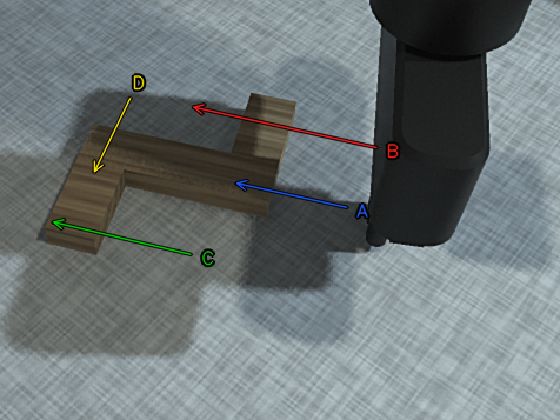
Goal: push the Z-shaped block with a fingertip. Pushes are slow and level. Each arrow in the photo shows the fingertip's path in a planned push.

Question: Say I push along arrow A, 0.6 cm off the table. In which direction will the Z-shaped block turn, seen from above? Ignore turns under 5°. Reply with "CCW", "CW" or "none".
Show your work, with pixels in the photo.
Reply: The push goes from [346, 207] to [237, 183].
In the photo, it goes mostly left.
The center of mass is at [177, 169].
The push's line passes through the center of mass.
Pushing left, through the center of mass, slides it with almost no turn.
Answer: none
